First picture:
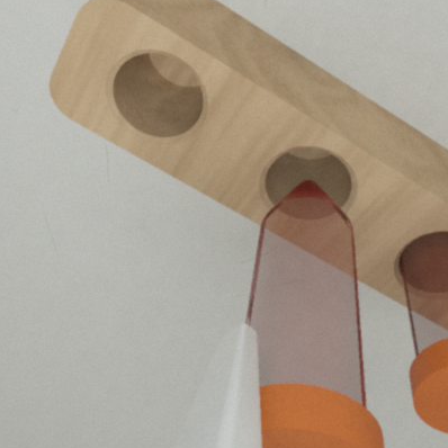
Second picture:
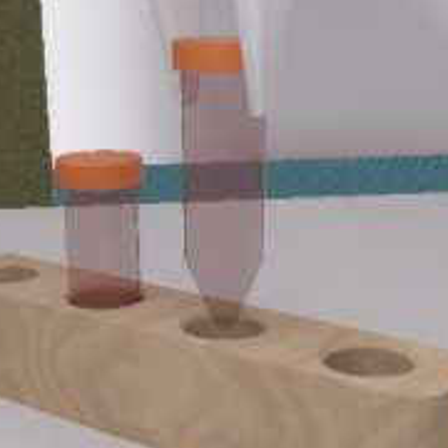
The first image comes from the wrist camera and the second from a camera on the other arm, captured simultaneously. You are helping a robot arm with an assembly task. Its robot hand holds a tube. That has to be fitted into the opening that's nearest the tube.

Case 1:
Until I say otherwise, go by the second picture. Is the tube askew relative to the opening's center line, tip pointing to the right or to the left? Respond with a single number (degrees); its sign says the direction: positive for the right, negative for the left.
0
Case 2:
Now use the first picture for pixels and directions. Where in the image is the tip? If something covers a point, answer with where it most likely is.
[308, 188]
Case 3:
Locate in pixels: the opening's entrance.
[307, 188]
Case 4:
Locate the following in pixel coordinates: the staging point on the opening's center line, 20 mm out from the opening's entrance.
[305, 231]
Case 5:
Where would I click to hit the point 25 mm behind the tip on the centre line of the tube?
[306, 243]
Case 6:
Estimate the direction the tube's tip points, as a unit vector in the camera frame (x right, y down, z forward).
[0.11, -0.54, 0.84]
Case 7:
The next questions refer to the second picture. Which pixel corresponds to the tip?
[224, 323]
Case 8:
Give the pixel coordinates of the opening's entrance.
[225, 324]
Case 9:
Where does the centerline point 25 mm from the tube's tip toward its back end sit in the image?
[224, 246]
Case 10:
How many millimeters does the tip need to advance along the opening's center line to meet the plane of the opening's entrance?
0.2 mm
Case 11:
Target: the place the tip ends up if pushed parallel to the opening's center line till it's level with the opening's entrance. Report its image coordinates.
[224, 324]
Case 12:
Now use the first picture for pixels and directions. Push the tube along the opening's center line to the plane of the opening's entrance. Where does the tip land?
[308, 188]
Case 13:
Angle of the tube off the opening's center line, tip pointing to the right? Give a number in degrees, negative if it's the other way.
0
